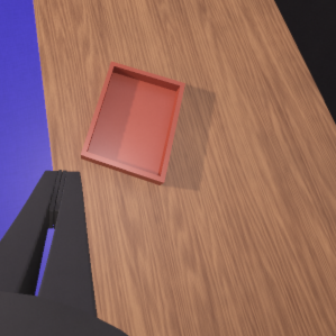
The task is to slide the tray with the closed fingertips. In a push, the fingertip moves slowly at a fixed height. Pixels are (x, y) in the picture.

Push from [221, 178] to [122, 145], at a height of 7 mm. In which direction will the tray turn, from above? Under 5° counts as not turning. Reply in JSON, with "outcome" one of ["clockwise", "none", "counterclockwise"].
{"outcome": "clockwise"}

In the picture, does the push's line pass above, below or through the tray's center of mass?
Below it

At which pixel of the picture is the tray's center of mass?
[133, 121]

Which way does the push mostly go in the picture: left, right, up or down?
left
